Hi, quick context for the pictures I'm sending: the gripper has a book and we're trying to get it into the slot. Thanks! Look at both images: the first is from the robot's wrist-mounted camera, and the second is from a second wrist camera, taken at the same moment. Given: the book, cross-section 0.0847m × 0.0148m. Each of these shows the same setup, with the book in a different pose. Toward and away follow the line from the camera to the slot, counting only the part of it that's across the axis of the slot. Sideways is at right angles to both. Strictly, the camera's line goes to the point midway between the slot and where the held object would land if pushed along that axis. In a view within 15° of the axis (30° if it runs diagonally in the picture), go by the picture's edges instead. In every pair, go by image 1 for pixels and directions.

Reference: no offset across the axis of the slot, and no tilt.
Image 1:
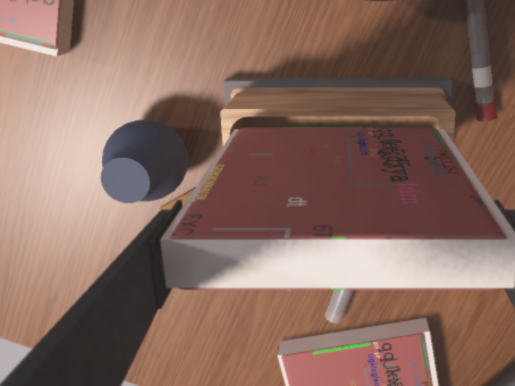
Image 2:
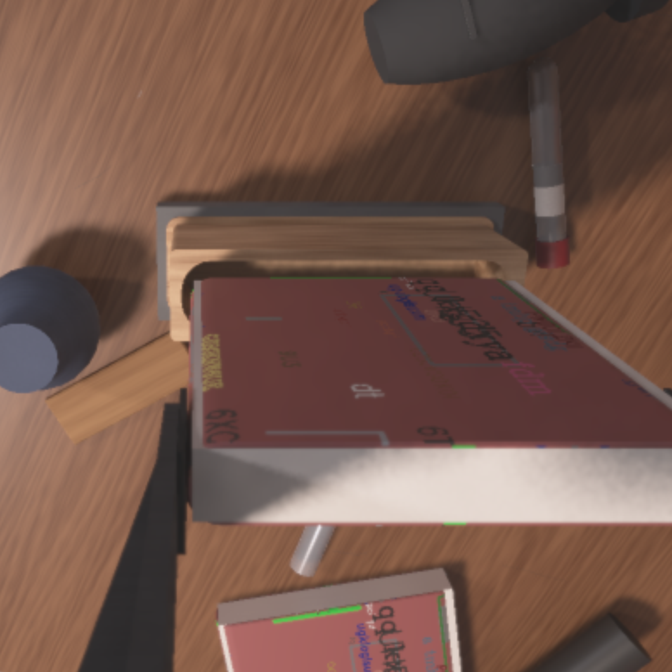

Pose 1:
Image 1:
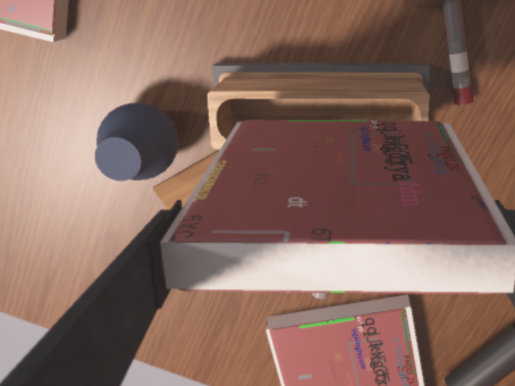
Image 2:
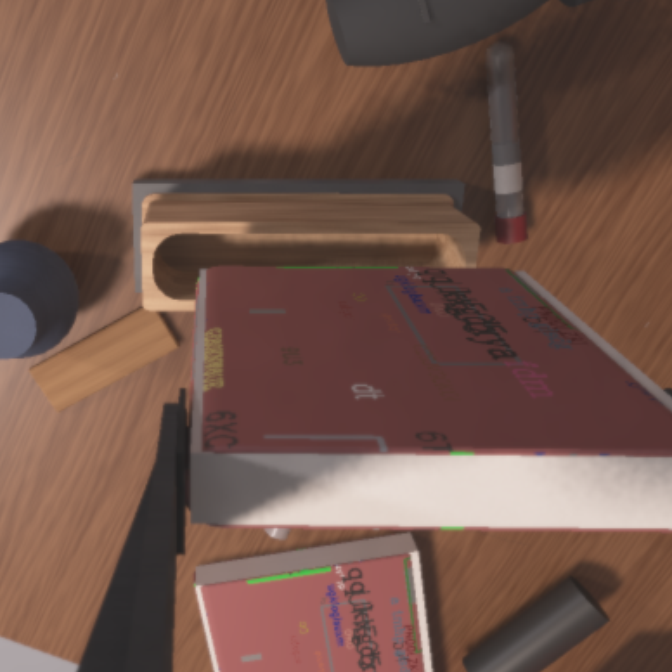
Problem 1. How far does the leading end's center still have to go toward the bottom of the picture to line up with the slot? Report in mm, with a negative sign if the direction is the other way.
-0.8
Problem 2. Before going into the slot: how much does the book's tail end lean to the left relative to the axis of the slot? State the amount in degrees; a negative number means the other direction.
1
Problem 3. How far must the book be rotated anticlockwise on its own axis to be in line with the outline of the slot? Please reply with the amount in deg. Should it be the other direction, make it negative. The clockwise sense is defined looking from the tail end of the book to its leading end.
0
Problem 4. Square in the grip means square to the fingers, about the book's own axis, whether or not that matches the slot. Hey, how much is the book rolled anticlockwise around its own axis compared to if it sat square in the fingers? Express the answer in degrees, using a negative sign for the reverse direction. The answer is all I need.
0
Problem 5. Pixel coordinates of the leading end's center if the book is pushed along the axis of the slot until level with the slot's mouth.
(341, 122)
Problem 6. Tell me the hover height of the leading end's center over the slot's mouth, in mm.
23.4

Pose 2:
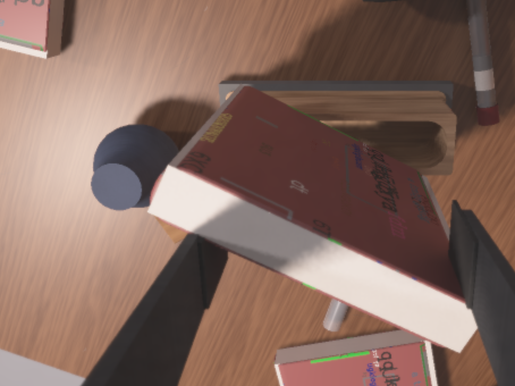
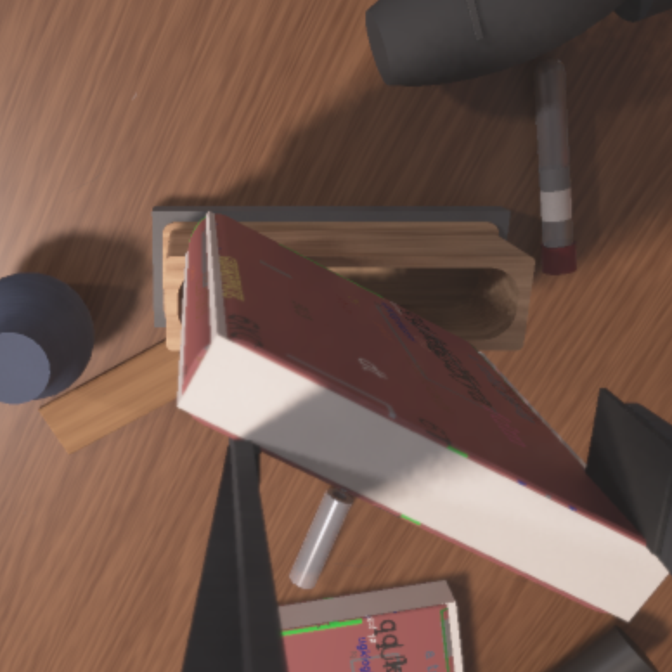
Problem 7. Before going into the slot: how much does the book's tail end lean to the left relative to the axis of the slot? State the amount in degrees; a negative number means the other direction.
0
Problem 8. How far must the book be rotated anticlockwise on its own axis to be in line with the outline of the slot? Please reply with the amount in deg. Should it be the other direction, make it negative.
27
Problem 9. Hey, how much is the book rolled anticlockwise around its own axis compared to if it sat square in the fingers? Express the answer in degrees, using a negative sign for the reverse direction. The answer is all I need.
-27
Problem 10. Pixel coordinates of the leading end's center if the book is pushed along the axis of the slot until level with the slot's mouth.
(328, 144)
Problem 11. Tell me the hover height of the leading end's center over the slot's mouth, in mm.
0.2

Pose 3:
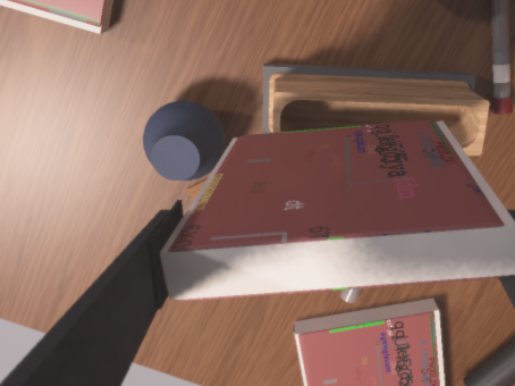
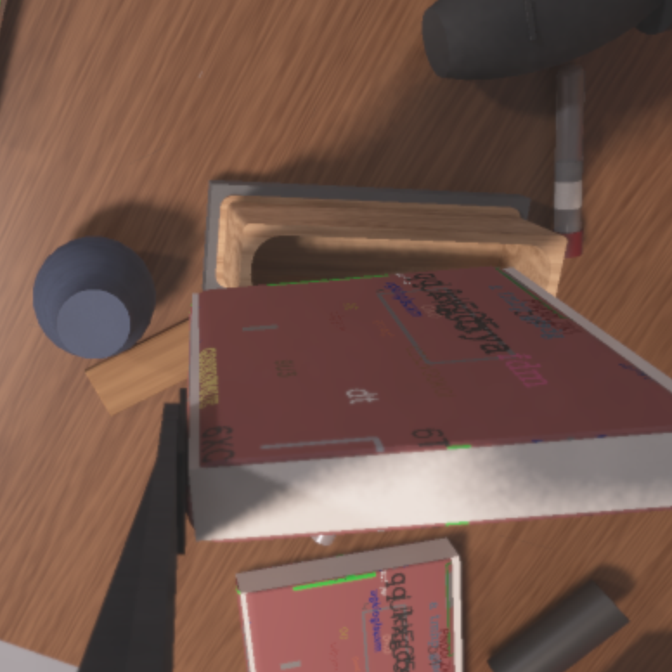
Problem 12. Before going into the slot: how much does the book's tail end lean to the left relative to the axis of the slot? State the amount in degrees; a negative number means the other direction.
5
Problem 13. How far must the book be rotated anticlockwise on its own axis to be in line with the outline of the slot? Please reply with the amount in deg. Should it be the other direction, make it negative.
-8
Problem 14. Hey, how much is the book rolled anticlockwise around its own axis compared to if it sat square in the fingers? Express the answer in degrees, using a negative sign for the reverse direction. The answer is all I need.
5
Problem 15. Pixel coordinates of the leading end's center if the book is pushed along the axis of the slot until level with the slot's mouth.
(332, 130)
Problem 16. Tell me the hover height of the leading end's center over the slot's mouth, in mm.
23.2

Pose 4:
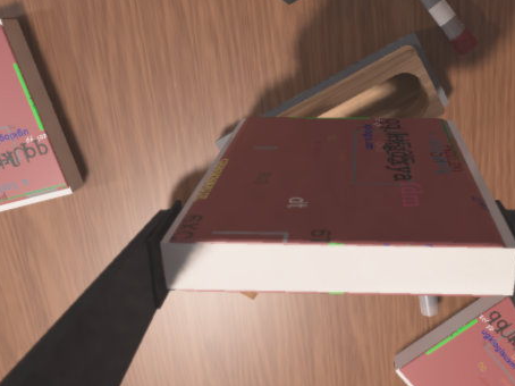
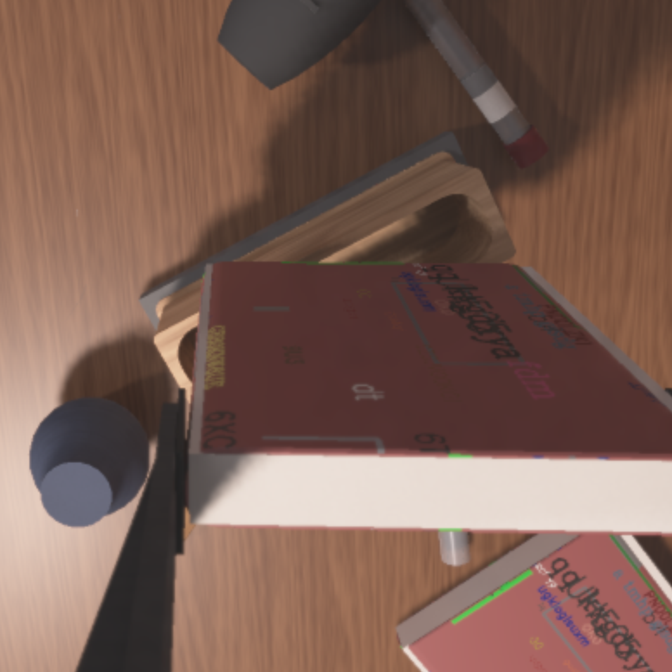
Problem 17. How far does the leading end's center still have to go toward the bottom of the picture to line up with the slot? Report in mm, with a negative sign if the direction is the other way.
3.0
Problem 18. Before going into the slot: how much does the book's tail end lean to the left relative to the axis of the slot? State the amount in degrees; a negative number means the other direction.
0
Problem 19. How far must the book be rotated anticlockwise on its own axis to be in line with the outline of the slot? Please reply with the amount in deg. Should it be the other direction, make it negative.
29
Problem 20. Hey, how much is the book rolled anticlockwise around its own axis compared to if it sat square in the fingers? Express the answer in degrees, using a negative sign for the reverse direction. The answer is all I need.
0
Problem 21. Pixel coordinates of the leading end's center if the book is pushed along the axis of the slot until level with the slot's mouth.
(345, 132)
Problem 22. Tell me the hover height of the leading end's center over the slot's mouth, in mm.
4.0

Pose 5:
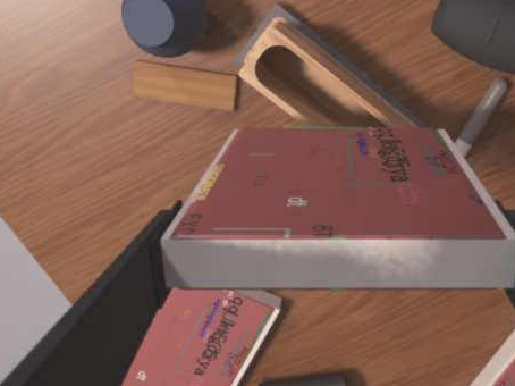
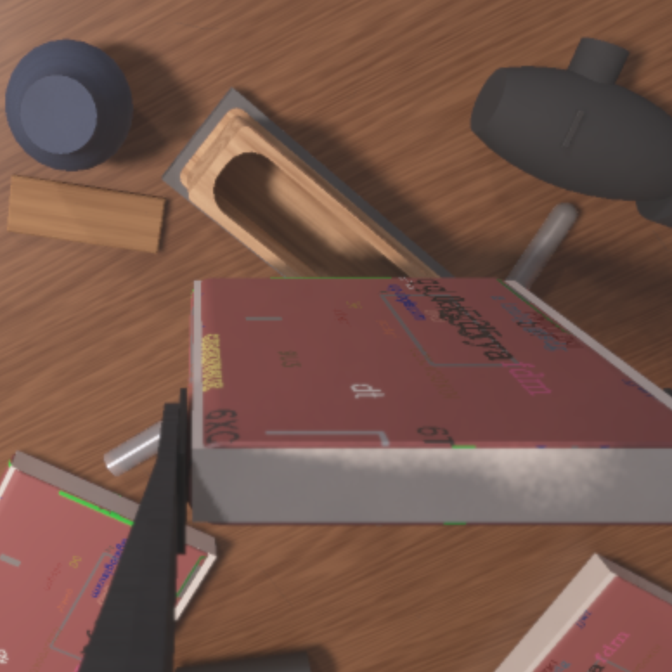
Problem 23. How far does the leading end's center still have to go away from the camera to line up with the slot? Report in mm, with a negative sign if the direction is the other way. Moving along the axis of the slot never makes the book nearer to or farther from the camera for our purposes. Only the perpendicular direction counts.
-3.0
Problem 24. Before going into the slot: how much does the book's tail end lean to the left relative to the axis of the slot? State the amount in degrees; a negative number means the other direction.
2
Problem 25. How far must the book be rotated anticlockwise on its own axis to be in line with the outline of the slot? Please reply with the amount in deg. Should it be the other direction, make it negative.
-39
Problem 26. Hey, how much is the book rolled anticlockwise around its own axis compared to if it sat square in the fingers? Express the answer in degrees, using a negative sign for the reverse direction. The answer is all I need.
0
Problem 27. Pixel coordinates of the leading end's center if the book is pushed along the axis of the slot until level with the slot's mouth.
(336, 125)
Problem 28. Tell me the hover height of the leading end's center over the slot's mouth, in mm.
29.1
